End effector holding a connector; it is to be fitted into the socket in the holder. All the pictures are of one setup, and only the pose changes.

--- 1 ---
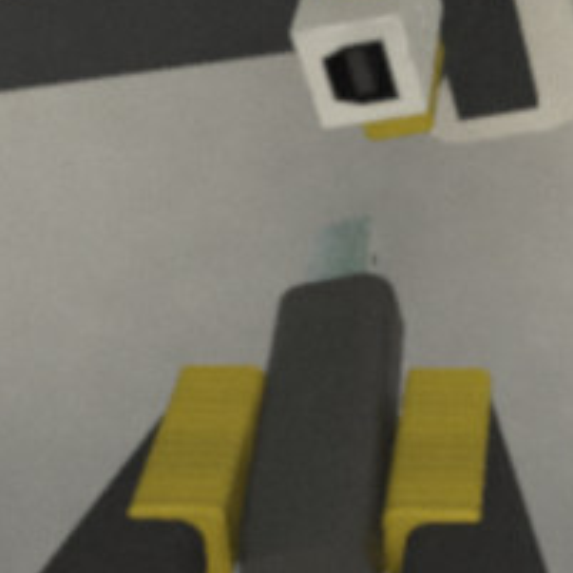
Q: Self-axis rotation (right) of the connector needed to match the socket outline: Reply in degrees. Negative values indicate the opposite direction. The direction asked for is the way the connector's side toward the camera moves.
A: -0.2
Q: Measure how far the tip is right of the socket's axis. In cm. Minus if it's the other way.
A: 0.30
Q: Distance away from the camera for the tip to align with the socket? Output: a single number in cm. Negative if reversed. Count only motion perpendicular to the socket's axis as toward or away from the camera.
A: -0.62
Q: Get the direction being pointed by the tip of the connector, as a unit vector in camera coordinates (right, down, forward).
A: [-0.05, -0.48, 0.88]

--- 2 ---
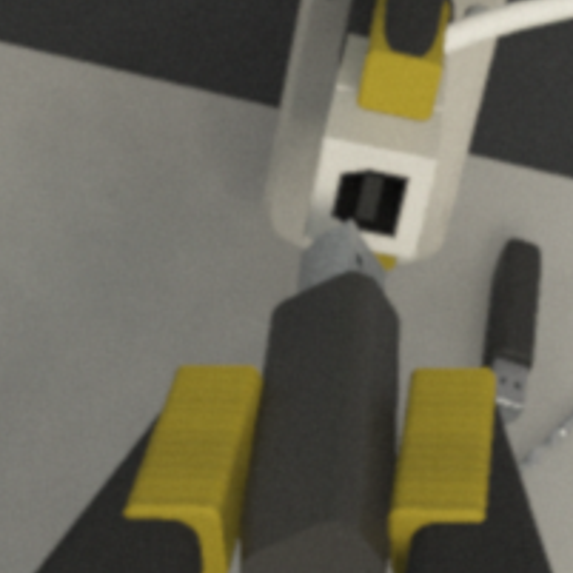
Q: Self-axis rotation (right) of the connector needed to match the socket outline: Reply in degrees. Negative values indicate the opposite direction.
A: 40.6
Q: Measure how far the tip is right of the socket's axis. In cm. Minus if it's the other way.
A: -0.21
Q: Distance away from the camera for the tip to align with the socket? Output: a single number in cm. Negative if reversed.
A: 0.08
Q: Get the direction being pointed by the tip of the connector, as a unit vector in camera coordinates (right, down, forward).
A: [-0.08, -0.43, 0.90]

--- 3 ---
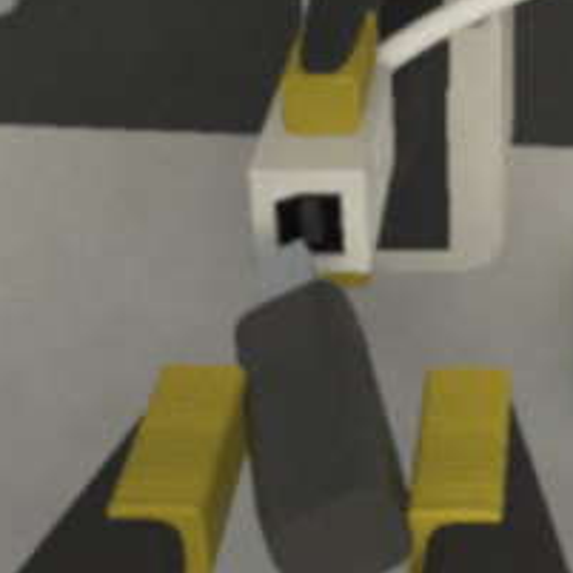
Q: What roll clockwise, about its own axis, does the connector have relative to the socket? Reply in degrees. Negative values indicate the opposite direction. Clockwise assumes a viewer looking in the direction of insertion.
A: -21.6
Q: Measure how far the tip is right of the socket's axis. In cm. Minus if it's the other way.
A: -0.07
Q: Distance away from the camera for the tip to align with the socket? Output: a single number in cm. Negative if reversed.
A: 0.16
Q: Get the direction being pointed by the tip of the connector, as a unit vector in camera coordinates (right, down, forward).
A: [-0.25, -0.33, 0.91]

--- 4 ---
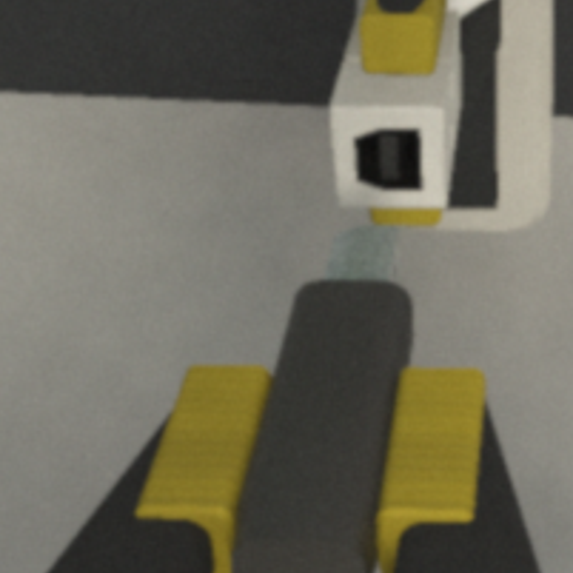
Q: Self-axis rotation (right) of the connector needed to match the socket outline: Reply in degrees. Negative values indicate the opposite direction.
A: 0.0
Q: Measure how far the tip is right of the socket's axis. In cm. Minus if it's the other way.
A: 0.00
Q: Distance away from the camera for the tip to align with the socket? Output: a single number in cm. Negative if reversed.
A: 0.00
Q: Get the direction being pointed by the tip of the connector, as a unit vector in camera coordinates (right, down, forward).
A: [0.01, -0.45, 0.89]

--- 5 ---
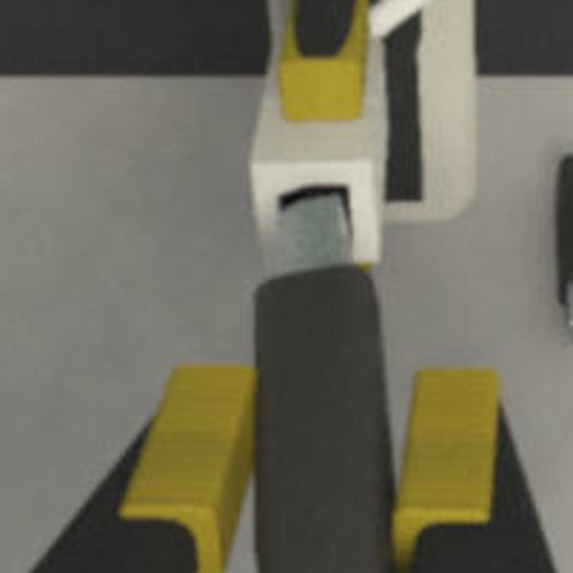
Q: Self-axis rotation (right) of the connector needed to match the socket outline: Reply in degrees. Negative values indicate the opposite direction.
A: 7.6
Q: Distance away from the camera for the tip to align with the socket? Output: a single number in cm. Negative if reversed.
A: 0.42
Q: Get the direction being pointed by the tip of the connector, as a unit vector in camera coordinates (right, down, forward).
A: [-0.16, -0.59, 0.79]

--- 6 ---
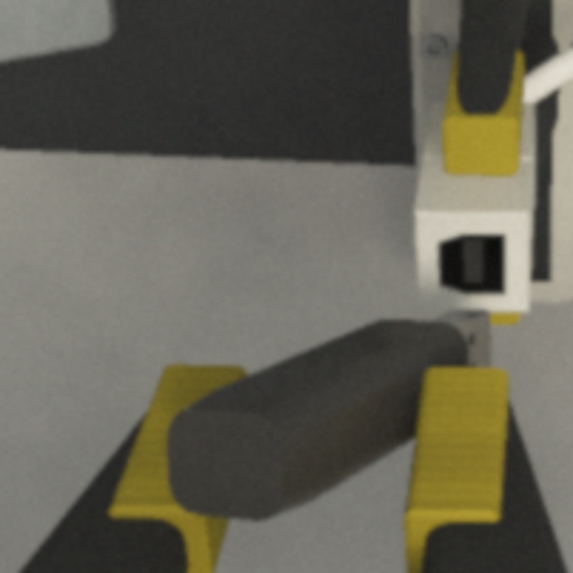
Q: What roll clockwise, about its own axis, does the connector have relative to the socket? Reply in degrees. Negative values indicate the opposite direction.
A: -6.8
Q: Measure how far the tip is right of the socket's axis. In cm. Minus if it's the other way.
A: -0.01
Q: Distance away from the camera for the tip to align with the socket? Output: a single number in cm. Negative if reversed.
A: -0.01
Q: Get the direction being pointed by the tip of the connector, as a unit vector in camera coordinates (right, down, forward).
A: [0.35, -0.03, 0.93]

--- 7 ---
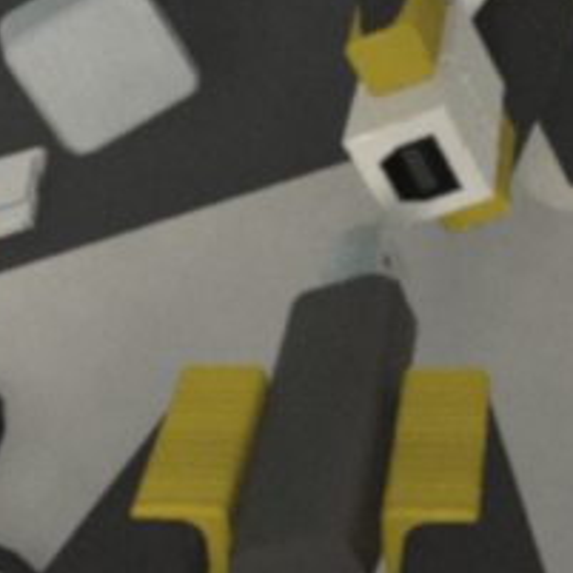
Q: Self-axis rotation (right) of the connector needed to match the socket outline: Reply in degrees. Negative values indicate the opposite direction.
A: -4.3
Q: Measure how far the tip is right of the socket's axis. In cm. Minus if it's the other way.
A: -0.42
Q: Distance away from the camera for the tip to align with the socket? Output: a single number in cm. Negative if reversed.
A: 0.13
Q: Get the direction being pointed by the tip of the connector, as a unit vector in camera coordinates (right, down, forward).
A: [0.01, -0.45, 0.89]

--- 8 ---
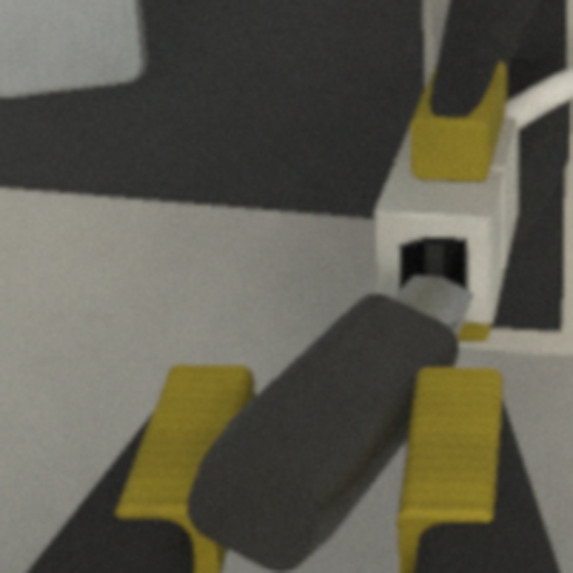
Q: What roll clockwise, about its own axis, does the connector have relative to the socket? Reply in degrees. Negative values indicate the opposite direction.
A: 19.1
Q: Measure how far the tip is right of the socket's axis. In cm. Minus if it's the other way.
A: 0.16
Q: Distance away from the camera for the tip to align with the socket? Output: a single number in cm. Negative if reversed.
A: 0.07
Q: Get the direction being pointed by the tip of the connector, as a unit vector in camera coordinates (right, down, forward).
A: [0.24, -0.18, 0.95]
